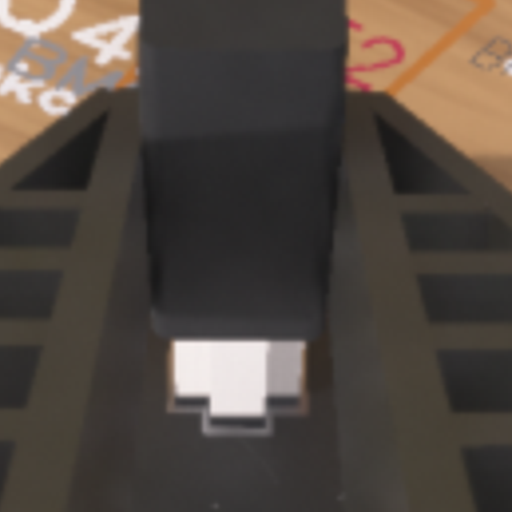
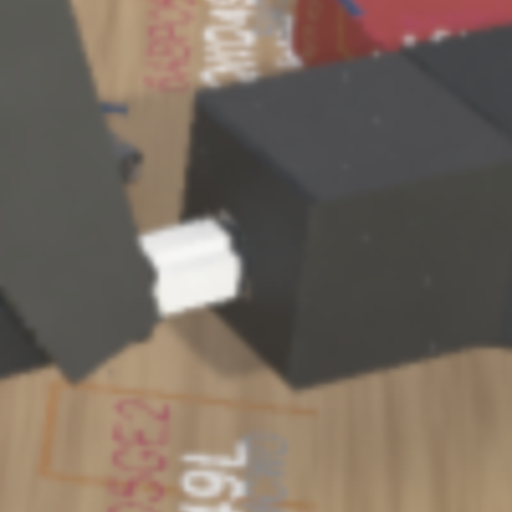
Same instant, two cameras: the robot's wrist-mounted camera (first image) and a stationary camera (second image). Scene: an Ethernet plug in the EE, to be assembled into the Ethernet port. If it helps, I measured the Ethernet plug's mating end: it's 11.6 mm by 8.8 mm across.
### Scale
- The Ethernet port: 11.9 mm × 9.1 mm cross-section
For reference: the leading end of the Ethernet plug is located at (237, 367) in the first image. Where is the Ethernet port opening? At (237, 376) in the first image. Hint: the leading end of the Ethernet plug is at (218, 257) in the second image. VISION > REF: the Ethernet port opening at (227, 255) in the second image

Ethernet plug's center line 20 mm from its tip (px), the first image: (239, 242)
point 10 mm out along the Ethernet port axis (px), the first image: (238, 322)
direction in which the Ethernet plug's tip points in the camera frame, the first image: [0.00, 0.67, 0.74]
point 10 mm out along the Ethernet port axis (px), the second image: (171, 267)
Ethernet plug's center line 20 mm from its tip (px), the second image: (104, 287)
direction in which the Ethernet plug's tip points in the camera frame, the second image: [0.92, -0.20, 0.35]
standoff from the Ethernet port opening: 1.5 mm
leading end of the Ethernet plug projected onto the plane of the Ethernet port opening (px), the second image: (227, 255)
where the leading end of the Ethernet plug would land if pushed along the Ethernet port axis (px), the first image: (237, 375)

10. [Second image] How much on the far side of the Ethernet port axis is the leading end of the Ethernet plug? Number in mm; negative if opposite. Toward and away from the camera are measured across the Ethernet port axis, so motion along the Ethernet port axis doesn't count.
0.1

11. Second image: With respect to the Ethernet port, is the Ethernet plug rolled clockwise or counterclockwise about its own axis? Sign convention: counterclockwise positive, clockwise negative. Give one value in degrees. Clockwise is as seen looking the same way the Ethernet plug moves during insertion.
0

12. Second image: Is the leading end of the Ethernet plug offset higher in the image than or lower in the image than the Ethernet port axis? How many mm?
0.1 mm lower
